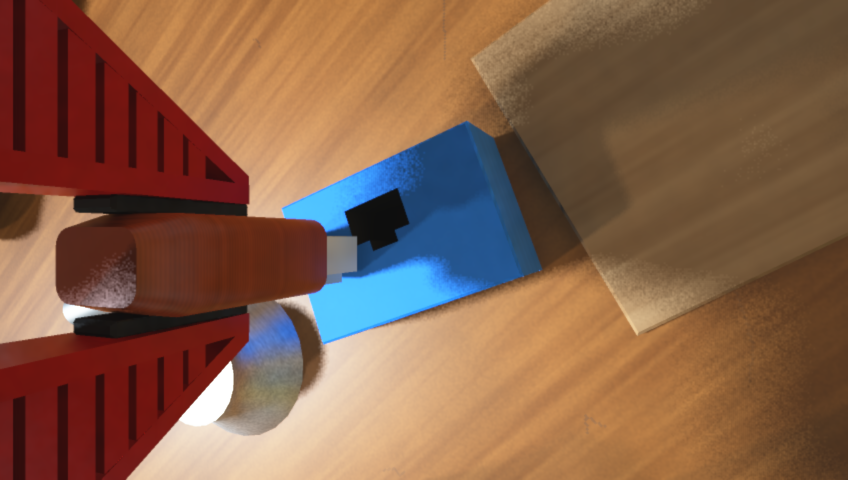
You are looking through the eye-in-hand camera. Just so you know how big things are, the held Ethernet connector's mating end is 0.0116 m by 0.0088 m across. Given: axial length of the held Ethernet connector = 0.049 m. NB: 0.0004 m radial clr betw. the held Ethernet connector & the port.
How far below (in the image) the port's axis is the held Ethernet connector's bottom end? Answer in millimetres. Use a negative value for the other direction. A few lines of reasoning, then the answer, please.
Tip at [331, 253], port at [376, 217]
Gap along the axis ≈ 2.4 mm
Pushed straight in, it lands at [337, 253]
Its miss has a component of 35.7 px down in the image
Scale that way ≈ 5.14 px/mm
Offset = 35.7 / 5.14 = 6.9 mm
So: 6.9
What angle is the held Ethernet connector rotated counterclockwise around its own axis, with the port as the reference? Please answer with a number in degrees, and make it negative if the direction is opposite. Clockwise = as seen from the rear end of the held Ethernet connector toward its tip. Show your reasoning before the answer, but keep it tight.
Across its tip, its midline runs from [331, 230] to [331, 276]
Matched to the port, that would run from [324, 232] to [338, 274]
So it's rolled about 20° clockwise
So: -20
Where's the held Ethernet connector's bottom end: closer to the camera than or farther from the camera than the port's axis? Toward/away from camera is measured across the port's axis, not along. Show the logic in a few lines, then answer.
Tip at [331, 253], port at [376, 217]
Gap along the axis ≈ 2.4 mm
Pushed straight in, it lands at [337, 253]
Its miss has a component of 38.1 px farther from the camera
Scale that way ≈ 4.51 px/mm
Offset = 38.1 / 4.51 = 8.4 mm
So: farther
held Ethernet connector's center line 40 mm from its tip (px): [162, 262]
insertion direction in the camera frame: [0.38, 0.00, 0.92]
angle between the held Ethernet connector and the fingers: 0 degrees
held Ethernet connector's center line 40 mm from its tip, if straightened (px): [160, 262]
